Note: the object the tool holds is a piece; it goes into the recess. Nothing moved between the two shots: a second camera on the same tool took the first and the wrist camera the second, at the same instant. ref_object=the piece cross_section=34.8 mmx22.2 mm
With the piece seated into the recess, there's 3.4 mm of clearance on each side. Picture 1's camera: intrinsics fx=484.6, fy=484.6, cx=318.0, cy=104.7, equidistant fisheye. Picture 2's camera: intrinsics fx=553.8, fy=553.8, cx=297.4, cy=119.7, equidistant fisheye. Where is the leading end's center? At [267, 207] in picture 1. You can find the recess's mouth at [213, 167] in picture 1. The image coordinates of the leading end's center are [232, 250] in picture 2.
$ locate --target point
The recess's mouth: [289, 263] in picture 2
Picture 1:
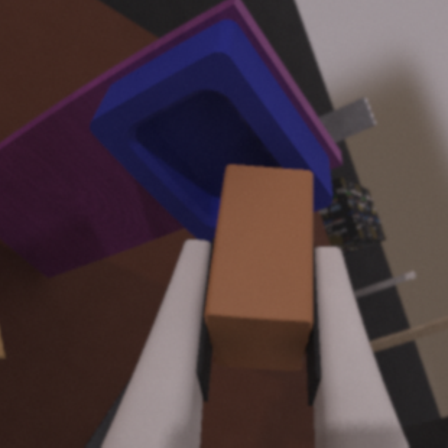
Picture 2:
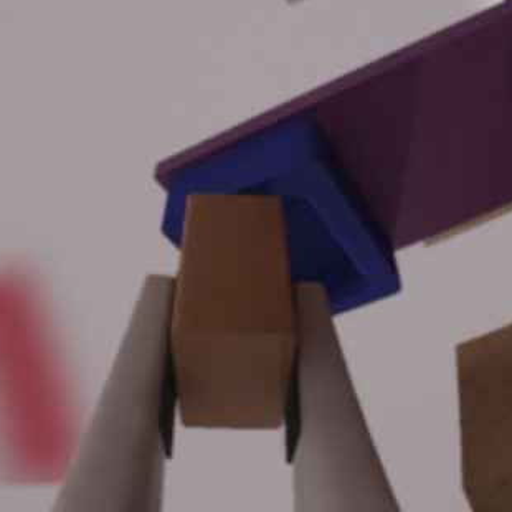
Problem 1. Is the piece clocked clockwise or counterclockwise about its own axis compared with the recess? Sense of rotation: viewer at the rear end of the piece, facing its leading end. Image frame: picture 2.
clockwise
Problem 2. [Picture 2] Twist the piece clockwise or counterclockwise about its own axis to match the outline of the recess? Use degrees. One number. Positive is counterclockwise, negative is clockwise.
33.8
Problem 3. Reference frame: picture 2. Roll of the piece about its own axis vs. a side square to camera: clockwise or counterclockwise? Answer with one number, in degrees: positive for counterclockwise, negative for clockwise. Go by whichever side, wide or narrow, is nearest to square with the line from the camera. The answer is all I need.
-1.1
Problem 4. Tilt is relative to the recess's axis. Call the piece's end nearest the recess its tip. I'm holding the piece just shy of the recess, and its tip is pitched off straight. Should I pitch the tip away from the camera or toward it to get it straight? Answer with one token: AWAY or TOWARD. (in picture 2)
TOWARD
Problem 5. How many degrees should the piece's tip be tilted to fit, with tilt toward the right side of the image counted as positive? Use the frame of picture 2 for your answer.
1.9°
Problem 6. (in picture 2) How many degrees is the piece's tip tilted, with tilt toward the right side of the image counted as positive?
-1.9°
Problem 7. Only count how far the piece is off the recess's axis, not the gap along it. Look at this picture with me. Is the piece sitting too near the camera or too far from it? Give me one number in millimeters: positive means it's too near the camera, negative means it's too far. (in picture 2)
+10.6 mm
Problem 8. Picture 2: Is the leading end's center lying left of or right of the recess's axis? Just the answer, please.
left
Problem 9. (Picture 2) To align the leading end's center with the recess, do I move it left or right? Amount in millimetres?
right, 14.7 mm
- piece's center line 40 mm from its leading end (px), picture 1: [258, 342]
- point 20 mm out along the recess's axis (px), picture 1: [204, 222]
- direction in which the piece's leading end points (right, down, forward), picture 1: [-0.01, -0.66, 0.75]
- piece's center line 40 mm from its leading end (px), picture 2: [232, 381]
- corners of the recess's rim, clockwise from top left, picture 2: [201, 235], [301, 195], [368, 285], [279, 316]
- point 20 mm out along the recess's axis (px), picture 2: [292, 324]
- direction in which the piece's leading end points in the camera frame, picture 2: [-0.08, -0.47, 0.88]
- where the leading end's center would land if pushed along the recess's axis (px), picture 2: [233, 236]
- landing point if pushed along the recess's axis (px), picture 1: [267, 195]
